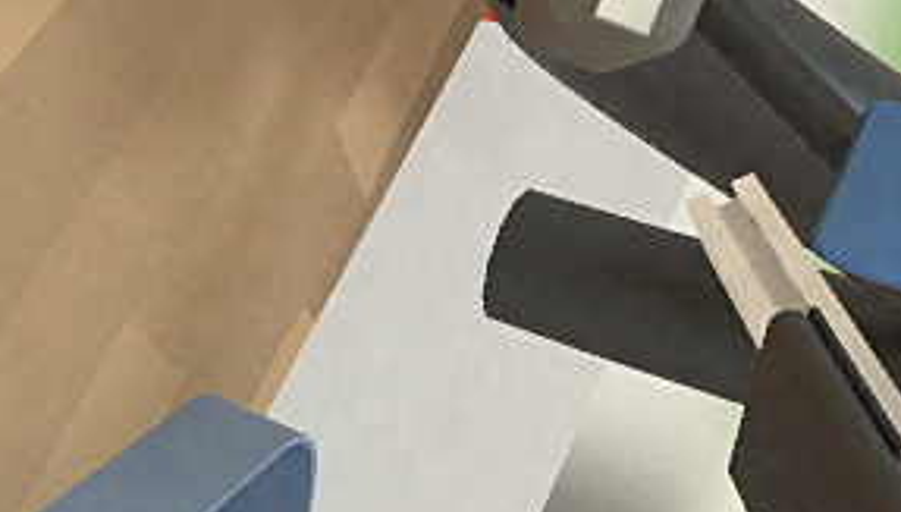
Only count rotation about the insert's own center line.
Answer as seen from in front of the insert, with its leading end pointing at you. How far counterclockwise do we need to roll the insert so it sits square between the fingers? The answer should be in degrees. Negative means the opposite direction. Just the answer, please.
+27
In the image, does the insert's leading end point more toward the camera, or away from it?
Away
